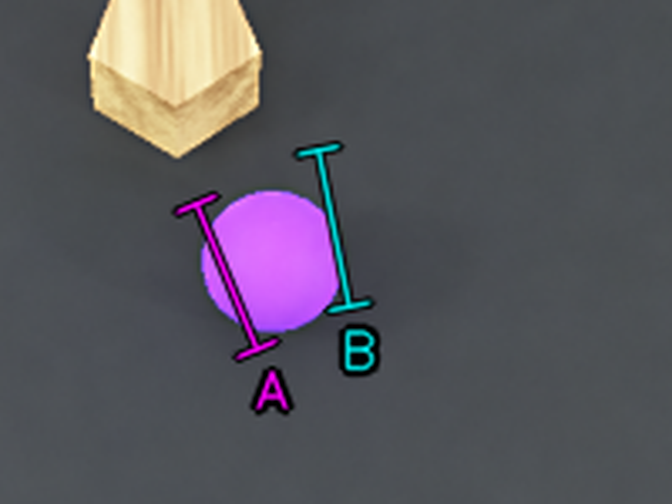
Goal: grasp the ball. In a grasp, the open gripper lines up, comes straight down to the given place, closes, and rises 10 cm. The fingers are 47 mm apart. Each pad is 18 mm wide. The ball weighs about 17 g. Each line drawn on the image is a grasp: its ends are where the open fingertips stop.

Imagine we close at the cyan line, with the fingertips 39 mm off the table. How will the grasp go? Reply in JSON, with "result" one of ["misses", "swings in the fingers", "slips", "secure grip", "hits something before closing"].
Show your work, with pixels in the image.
Open fingertips: [318, 150] and [349, 306]
Way in: clear.
Between the pads: nothing. They close 2 mm short of it.
Answer: {"result": "misses"}
